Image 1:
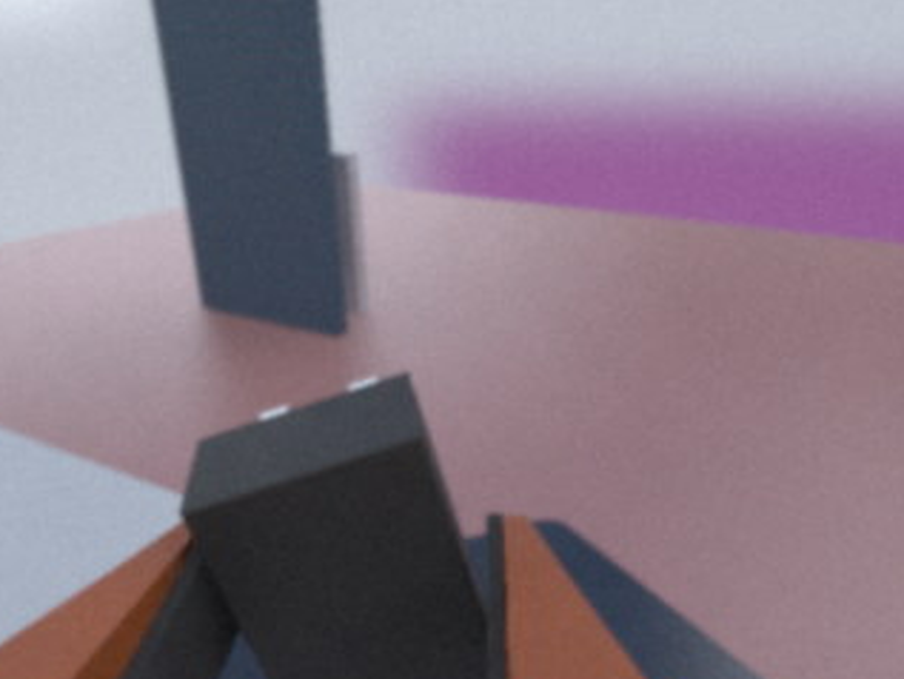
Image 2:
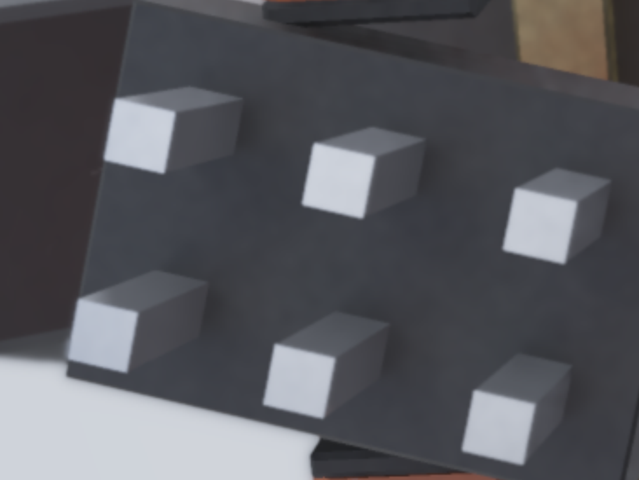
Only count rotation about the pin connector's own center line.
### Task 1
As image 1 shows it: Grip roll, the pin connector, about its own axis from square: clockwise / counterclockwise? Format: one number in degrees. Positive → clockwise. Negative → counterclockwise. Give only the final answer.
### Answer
-15

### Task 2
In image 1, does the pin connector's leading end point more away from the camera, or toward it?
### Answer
away

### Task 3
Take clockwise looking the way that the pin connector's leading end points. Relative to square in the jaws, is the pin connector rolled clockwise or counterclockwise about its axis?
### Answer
counterclockwise

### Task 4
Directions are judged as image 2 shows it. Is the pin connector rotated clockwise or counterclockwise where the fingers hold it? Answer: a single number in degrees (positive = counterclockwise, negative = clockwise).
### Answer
-15
